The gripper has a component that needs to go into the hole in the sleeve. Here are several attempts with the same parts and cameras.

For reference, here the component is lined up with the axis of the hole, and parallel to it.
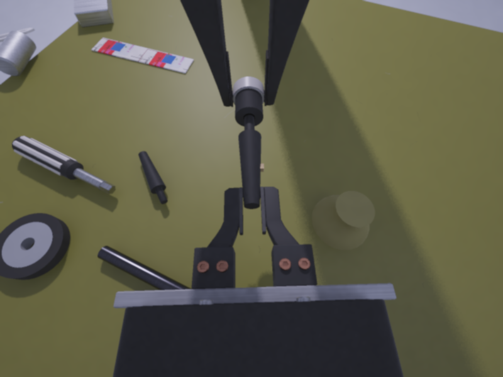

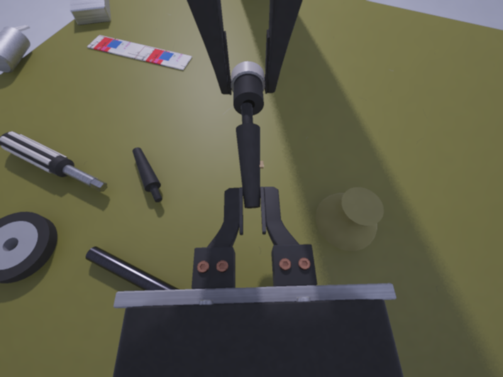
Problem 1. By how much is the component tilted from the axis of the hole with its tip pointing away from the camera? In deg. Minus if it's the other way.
-16
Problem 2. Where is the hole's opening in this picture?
[248, 104]

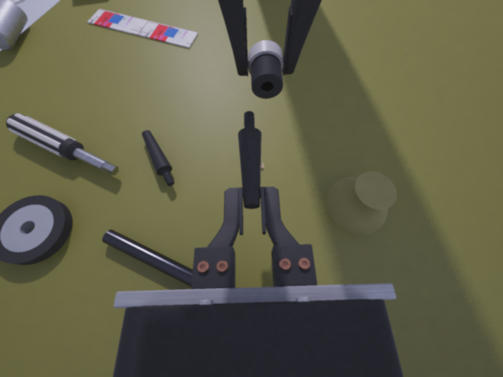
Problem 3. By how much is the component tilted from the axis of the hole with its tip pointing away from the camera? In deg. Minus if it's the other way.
-2
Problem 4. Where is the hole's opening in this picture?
[267, 87]

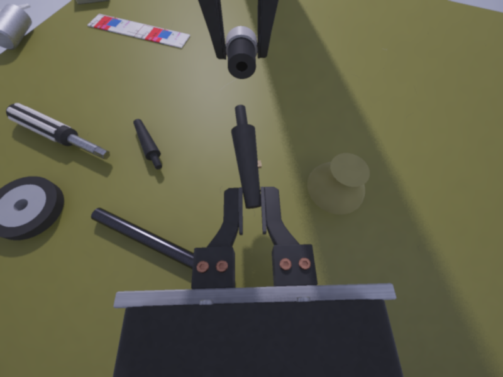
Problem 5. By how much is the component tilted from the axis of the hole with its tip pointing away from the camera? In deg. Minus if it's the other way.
-12
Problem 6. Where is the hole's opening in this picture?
[241, 66]

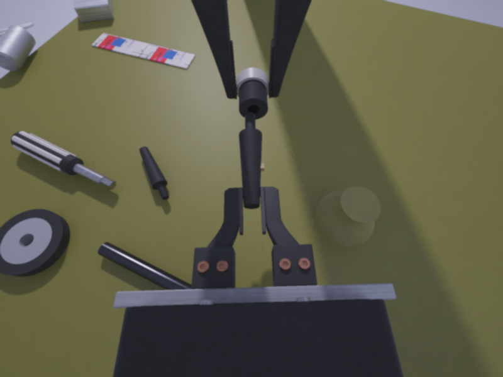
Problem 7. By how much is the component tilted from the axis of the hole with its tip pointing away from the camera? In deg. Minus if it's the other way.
-3
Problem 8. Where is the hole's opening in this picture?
[253, 109]

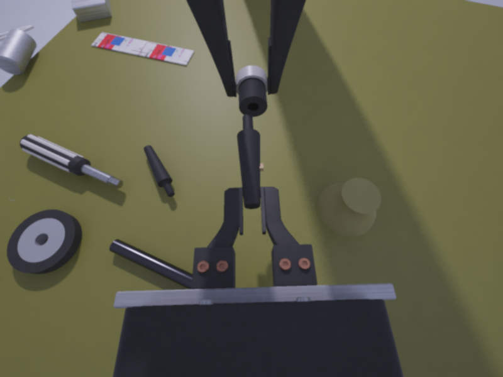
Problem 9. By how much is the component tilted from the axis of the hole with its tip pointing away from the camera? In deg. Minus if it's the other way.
0
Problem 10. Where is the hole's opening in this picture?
[253, 107]

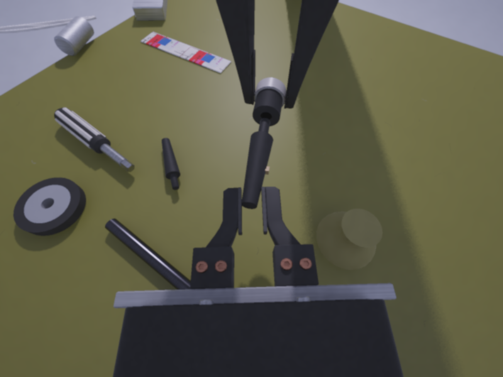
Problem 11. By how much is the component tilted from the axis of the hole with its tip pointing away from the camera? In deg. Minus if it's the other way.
0
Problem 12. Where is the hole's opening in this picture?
[266, 116]

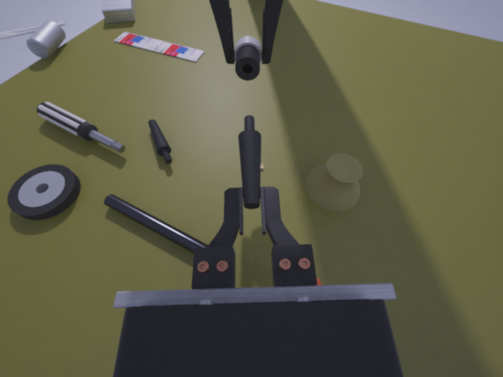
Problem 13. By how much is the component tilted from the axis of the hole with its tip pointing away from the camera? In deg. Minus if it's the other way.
-5
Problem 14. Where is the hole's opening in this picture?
[247, 69]
